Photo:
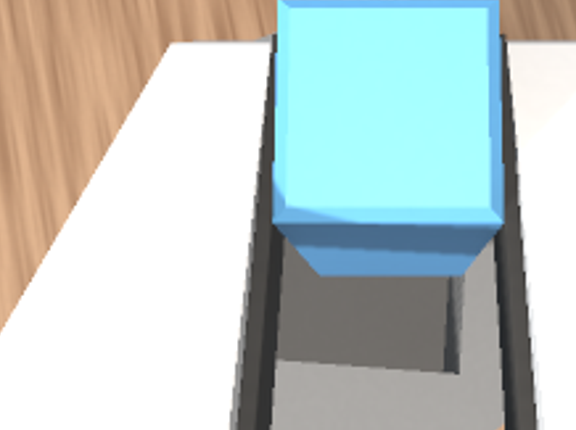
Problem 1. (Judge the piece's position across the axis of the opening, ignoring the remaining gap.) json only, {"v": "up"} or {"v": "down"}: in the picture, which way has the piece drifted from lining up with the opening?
{"v": "up"}
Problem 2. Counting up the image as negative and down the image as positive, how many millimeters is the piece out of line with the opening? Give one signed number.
-5 mm
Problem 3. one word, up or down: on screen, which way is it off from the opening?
up
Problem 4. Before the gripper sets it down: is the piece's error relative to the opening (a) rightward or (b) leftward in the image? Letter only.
a
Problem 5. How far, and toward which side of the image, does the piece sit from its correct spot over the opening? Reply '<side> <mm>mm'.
right 3mm
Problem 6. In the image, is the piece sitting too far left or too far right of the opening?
Right
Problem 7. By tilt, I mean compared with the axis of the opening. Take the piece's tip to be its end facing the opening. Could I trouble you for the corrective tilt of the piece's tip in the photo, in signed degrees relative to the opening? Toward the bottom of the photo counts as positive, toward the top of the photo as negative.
+2.1°
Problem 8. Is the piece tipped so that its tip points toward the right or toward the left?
Its tip points toward the right.
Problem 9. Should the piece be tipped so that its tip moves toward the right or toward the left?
Its tip should move toward the left.
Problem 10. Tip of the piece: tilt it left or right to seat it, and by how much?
Left by 3.2°
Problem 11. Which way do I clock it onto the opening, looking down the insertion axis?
Clockwise
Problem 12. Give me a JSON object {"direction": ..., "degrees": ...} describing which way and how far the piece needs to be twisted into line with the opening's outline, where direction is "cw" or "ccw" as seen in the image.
{"direction": "cw", "degrees": 4.2}
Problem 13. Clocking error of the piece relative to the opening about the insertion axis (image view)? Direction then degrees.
CCW 4.2 deg
